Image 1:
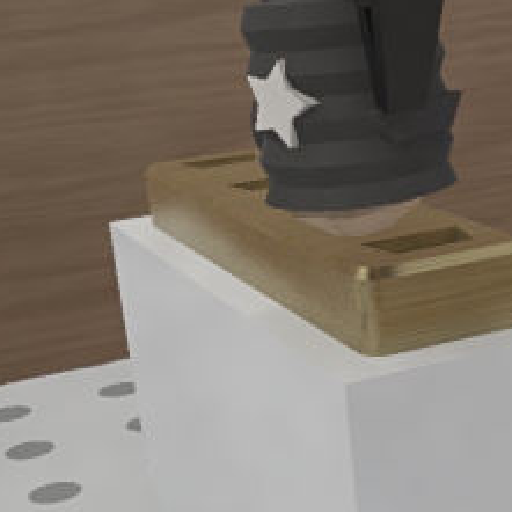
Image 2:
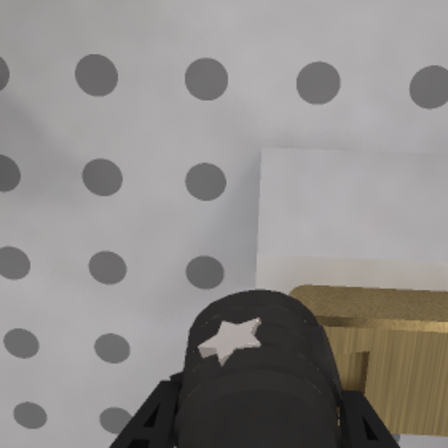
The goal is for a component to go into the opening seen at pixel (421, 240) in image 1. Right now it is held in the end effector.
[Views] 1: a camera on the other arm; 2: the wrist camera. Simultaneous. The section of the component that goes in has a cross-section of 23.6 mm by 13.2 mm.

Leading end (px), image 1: [366, 229]
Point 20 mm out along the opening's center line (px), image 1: [415, 146]
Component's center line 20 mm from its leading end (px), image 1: [353, 122]
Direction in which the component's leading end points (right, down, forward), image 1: [0.11, 0.93, 0.34]
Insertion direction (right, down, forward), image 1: [0.07, 0.93, 0.35]
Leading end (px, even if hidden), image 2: [257, 334]
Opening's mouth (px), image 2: [342, 383]
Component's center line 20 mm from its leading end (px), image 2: [257, 384]
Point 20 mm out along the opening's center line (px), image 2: [349, 435]
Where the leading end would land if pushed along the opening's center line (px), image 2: [258, 310]
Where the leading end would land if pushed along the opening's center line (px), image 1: [371, 284]
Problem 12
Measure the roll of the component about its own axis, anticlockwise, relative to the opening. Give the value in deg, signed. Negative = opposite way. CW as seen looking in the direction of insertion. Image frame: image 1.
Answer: 20
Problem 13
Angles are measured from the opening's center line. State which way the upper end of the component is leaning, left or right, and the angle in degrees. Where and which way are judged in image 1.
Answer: Left, 2 degrees
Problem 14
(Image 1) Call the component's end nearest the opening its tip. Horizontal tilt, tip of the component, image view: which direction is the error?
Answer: Right
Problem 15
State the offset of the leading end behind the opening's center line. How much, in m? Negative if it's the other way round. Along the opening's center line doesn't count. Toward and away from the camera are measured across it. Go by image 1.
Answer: -0.0324
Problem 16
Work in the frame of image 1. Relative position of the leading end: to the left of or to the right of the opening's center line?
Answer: Left
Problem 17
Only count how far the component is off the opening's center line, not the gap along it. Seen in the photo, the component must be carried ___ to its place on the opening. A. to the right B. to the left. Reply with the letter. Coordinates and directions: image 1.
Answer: A
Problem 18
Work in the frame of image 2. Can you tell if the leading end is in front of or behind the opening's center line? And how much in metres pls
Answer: 0.0260 m in front
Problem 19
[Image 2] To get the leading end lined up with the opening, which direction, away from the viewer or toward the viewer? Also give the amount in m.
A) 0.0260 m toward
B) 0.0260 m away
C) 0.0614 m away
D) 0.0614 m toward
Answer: B
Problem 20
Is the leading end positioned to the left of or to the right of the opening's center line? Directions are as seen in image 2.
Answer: Left
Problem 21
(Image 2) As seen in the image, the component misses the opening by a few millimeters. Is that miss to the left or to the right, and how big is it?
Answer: To the left, 22.1 mm
